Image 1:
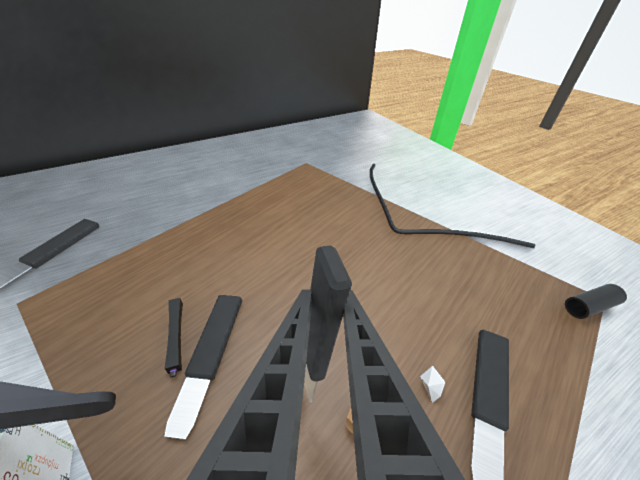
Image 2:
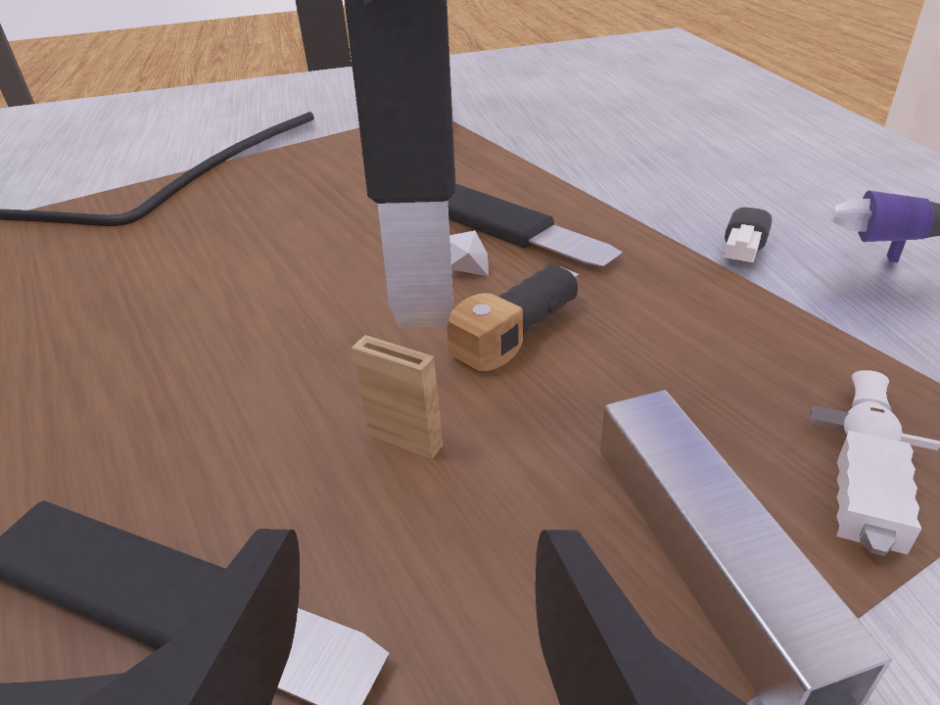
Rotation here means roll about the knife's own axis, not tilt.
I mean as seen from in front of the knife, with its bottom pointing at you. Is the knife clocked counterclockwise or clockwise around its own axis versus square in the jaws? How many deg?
18° clockwise

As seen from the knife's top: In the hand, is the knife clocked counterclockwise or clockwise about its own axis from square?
counterclockwise
